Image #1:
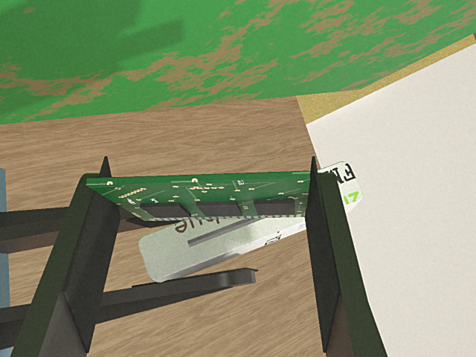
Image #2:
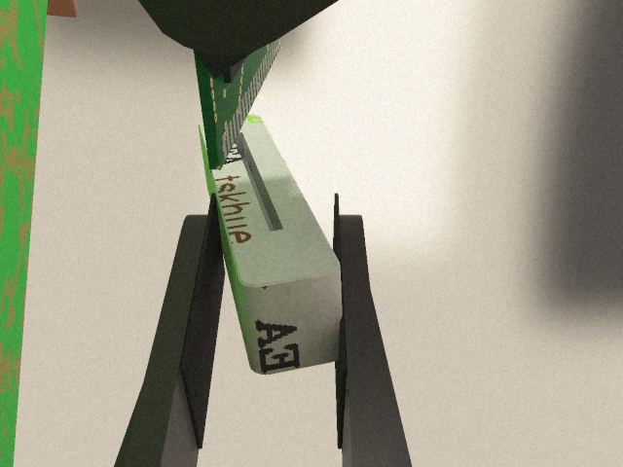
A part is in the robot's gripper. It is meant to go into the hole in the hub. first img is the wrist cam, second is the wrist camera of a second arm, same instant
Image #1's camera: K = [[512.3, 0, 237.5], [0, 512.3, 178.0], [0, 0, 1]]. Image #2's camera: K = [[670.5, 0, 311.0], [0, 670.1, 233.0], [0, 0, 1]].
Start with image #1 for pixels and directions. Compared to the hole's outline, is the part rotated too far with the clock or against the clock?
with

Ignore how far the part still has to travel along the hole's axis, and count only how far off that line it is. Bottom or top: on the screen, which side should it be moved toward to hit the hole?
top

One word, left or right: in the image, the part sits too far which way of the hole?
left

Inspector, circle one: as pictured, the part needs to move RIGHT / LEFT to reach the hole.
Right

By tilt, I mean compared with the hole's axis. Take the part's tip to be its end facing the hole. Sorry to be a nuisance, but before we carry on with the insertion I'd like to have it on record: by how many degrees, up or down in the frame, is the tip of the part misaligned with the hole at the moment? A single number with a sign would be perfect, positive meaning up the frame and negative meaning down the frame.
+3°

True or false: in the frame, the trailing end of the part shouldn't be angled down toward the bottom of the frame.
True

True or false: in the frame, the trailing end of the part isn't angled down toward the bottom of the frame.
False

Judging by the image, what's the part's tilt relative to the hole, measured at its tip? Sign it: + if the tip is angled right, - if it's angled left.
6°

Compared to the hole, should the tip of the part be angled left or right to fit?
Left.

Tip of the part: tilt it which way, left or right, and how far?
6° to the left
